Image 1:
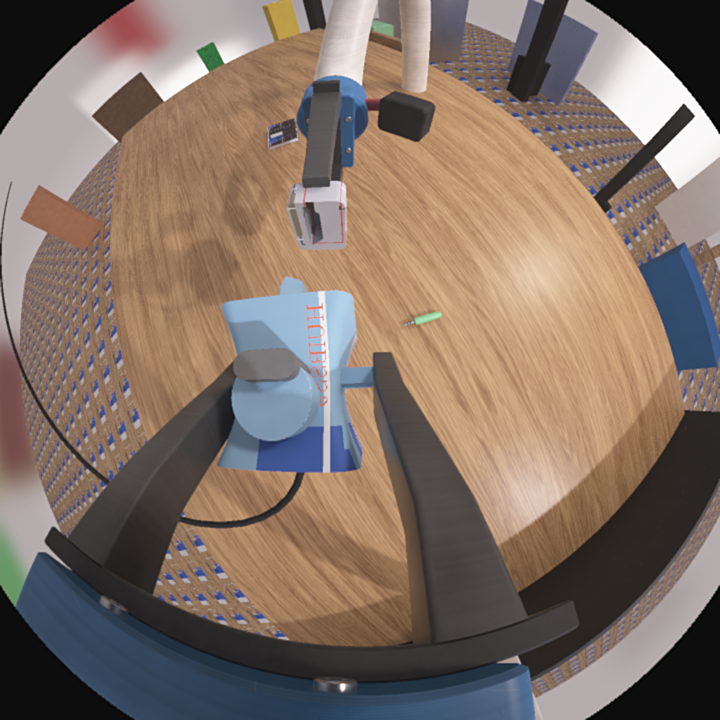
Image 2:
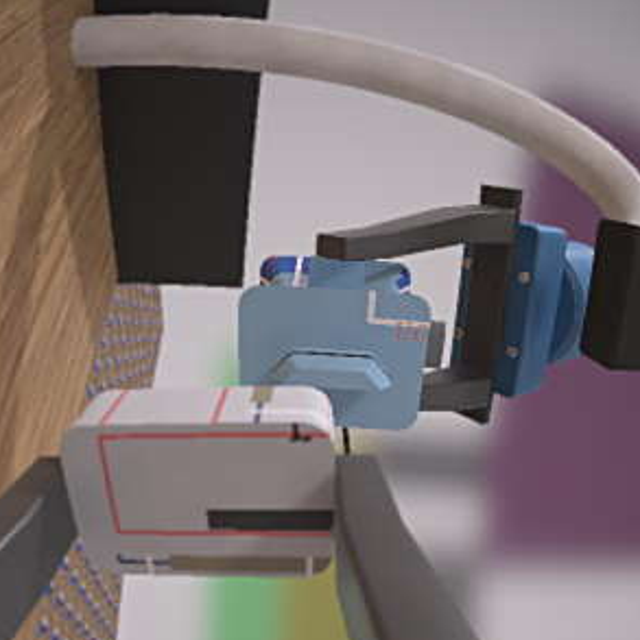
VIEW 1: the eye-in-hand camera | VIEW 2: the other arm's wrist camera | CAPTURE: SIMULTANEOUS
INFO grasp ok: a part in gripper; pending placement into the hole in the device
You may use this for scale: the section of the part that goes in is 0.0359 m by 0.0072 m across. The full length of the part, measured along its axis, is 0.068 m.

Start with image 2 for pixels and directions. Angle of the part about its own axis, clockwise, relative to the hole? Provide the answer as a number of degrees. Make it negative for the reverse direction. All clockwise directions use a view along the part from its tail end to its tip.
-3
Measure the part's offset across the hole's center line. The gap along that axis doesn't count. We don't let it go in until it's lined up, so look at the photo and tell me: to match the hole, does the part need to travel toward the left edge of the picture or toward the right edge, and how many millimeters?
Toward the left edge, 23.8 mm
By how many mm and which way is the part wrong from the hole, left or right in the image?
23.8 mm right
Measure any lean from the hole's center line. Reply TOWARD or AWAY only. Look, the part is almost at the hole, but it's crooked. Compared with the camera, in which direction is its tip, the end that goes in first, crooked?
AWAY
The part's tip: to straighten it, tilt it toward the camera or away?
Toward, by 3°.
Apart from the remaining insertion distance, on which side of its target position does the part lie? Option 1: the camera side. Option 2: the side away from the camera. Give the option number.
1
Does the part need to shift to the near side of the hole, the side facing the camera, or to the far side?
far
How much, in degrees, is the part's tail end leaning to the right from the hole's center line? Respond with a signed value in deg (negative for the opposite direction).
2
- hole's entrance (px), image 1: x=313, y=227
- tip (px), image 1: x=300, y=291
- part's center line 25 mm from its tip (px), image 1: x=299, y=348
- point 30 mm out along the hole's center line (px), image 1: x=310, y=269
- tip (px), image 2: x=331, y=379
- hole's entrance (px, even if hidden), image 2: x=219, y=474
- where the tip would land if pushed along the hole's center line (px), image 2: x=339, y=471
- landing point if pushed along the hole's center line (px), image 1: x=310, y=200
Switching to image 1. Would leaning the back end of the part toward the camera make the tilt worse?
Yes
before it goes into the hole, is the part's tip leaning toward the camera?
no
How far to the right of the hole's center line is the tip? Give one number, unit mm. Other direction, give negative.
-3.9
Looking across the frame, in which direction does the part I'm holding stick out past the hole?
To the left.
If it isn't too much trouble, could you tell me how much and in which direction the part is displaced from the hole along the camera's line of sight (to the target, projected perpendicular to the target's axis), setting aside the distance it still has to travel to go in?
23.8 mm toward the camera
